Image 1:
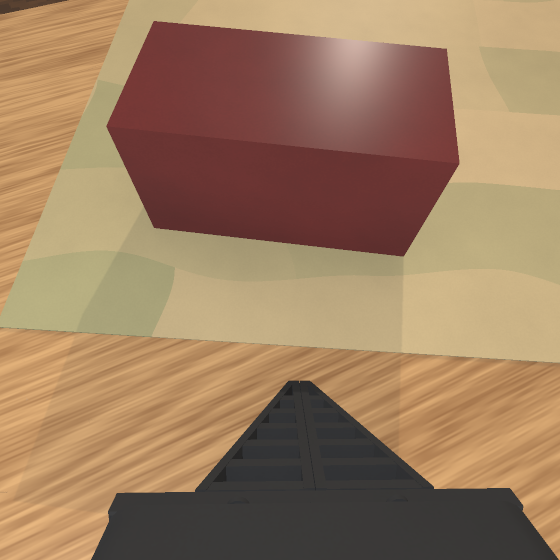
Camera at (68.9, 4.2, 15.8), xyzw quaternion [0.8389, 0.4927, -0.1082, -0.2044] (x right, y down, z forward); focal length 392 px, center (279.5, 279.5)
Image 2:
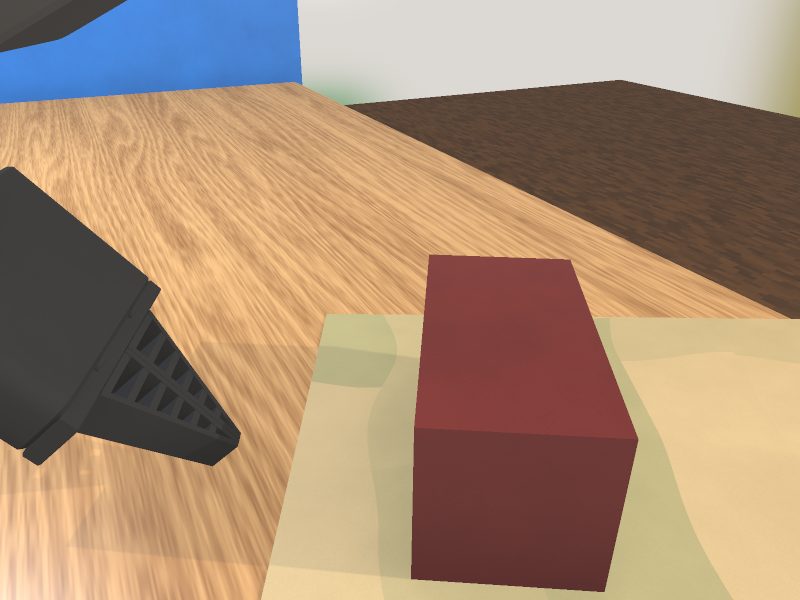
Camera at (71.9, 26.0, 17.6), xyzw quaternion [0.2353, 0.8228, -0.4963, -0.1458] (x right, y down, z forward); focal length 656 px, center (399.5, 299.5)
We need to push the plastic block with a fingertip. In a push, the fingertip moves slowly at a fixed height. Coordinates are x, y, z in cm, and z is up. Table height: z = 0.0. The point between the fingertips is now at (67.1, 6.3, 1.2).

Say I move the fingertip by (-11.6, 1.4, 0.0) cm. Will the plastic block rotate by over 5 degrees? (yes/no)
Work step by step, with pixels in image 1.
The push goes from (298, 397) to (201, 168).
In image 1, it goes mostly up.
The center of mass is at (286, 146). Projected to the push's height, it's at (285, 176).
The push's line passes left of the center of mass.
Pushing up, left of the center of mass, turns it clockwise.
Answer: yes

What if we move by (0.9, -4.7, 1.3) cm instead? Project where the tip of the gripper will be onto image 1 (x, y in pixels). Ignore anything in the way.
(180, 497)

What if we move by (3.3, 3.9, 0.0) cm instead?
(440, 424)

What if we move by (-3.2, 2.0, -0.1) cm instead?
(301, 302)

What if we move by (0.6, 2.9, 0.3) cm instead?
(374, 372)
